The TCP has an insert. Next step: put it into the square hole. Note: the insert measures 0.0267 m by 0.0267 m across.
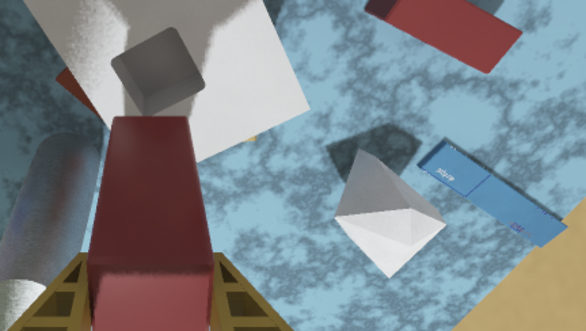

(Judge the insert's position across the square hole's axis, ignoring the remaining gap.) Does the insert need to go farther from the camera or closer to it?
Closer to the camera, by 20 mm.
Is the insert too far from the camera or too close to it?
Too far from the camera, by 20 mm.
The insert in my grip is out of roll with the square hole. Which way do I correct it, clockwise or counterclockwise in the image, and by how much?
Counterclockwise, by 29°.
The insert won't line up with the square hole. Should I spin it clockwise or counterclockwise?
Spin it 29° counterclockwise.
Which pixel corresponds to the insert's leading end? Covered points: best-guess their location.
[150, 148]
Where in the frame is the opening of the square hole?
[158, 74]
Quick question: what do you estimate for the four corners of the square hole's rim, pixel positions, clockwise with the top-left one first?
[107, 60], [174, 24], [207, 87], [144, 119]
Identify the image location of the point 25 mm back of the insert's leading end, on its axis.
[150, 186]
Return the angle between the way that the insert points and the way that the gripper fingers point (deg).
0
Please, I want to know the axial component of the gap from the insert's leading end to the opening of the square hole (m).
0.023
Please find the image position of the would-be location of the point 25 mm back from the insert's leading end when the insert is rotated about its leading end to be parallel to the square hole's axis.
[151, 187]
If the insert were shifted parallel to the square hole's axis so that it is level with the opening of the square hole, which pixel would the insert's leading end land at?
[150, 120]
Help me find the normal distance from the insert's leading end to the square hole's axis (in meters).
0.020
